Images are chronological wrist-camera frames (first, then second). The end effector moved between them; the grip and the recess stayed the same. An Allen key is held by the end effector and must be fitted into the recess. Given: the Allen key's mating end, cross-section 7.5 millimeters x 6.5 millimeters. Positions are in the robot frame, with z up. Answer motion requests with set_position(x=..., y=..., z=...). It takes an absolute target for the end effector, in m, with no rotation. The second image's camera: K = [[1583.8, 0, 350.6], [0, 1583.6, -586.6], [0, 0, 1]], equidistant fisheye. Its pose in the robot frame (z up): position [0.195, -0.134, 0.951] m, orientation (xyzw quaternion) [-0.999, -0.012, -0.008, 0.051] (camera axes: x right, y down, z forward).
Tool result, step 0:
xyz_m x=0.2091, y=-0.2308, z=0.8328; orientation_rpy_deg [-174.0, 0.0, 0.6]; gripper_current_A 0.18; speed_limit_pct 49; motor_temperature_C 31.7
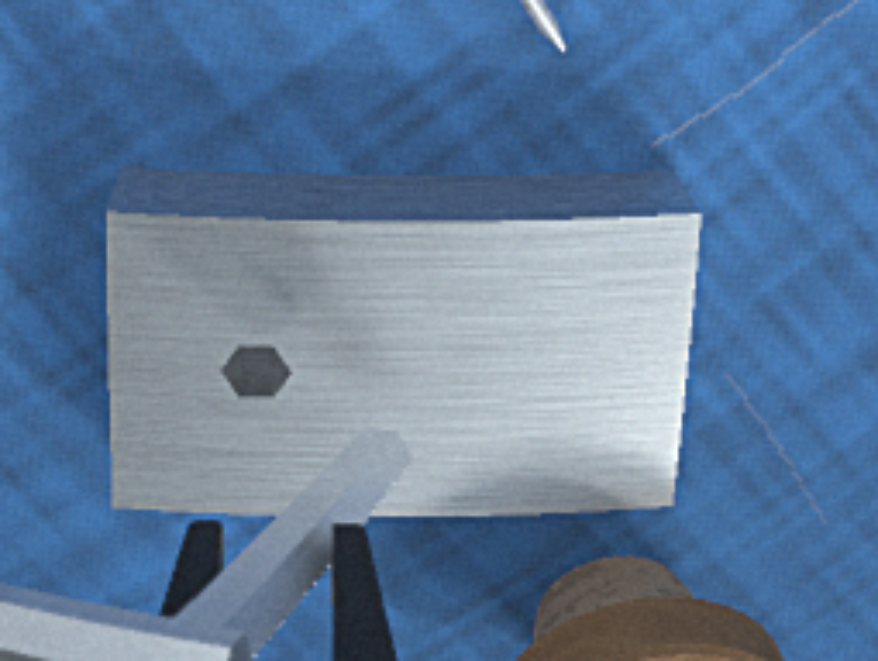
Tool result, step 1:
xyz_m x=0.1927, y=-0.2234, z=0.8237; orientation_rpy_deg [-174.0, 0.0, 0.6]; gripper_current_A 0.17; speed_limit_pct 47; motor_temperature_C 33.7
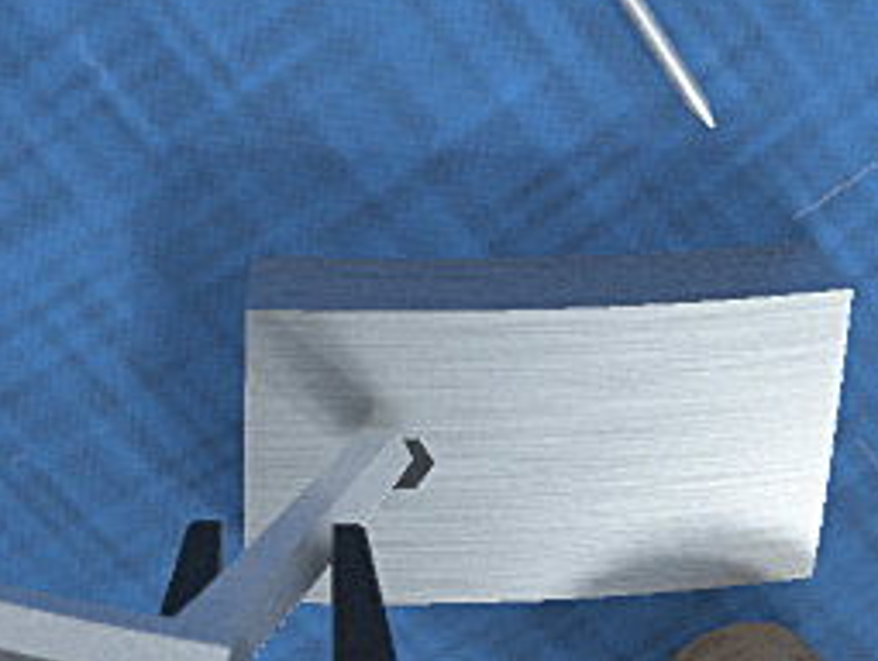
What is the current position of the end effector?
x=0.1927, y=-0.2234, z=0.8237

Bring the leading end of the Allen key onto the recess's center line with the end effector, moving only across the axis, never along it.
set_position(x=0.1949, y=-0.2266, z=0.8237)
